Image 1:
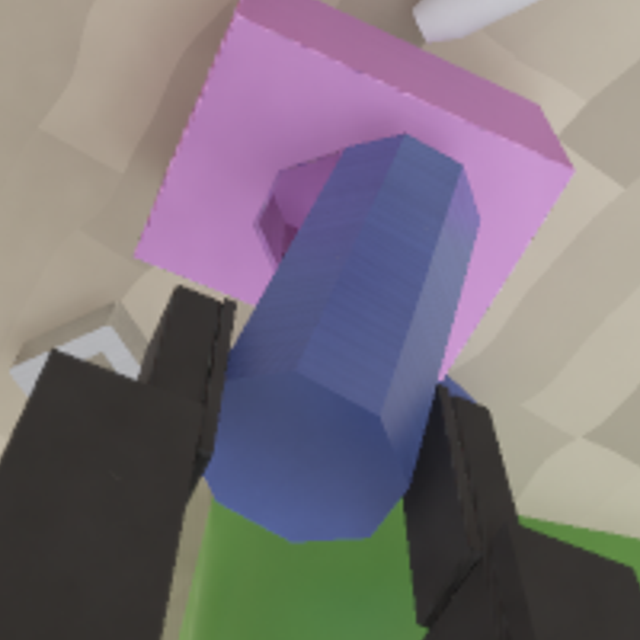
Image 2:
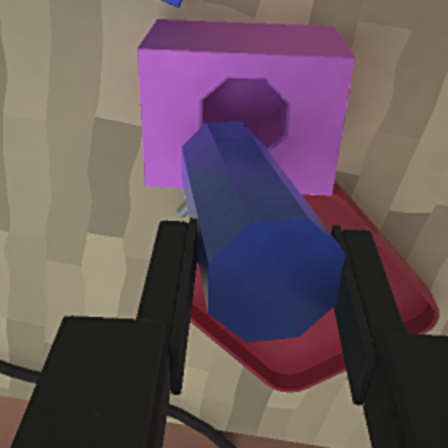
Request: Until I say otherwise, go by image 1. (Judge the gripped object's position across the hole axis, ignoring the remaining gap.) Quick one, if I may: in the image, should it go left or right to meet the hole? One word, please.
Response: left
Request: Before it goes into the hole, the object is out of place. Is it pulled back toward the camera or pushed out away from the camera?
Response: Pulled back
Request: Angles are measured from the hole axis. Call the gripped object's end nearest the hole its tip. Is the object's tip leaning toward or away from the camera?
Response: It's leaning toward the camera.
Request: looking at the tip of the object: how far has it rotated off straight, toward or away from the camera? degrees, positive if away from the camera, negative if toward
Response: -3°
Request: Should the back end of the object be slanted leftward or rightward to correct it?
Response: It should be slanted rightward.
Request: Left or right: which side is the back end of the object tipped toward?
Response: Left
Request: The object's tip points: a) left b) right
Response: b
